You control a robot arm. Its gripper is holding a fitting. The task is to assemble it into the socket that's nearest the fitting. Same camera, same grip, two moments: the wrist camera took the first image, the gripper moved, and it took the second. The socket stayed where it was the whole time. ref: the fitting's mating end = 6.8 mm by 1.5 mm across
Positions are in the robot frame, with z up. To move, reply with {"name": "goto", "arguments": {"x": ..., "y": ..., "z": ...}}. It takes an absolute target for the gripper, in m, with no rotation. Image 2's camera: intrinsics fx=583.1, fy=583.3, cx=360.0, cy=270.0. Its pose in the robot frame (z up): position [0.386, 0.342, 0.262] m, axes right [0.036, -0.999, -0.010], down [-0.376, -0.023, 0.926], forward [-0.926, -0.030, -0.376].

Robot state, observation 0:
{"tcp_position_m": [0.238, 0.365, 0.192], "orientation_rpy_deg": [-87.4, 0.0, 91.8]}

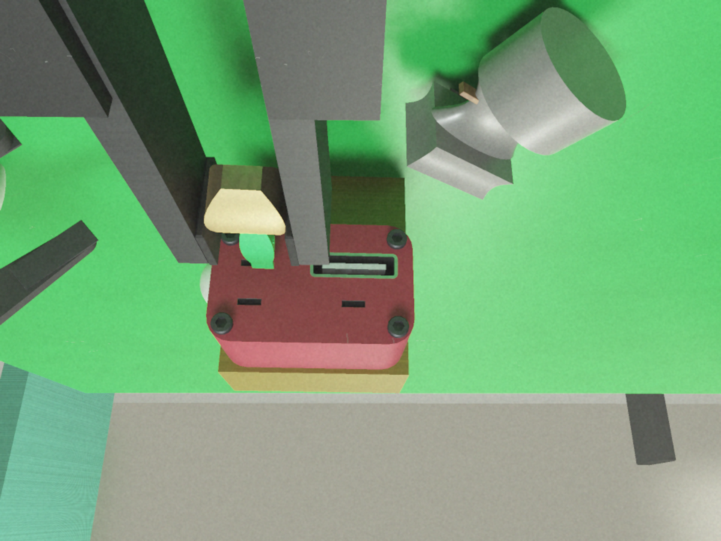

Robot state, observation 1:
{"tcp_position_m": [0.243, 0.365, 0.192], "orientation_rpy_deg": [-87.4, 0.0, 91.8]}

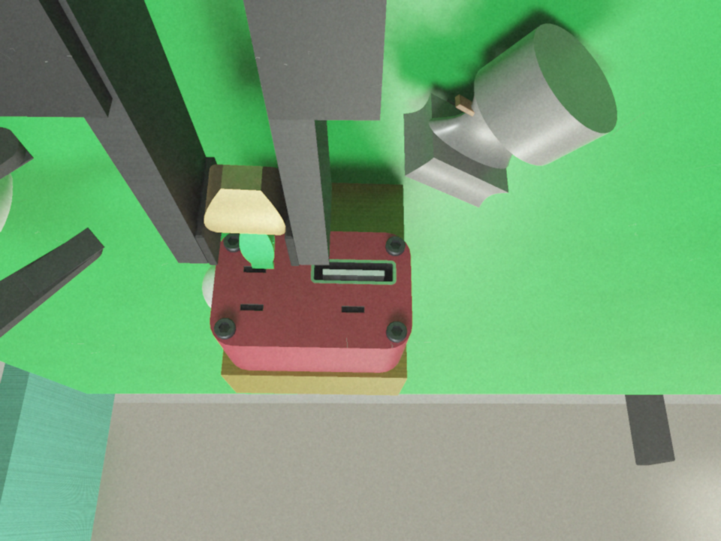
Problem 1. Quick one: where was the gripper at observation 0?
[0.238, 0.365, 0.192]

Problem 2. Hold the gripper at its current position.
{"name": "goto", "arguments": {"x": 0.243, "y": 0.365, "z": 0.192}}
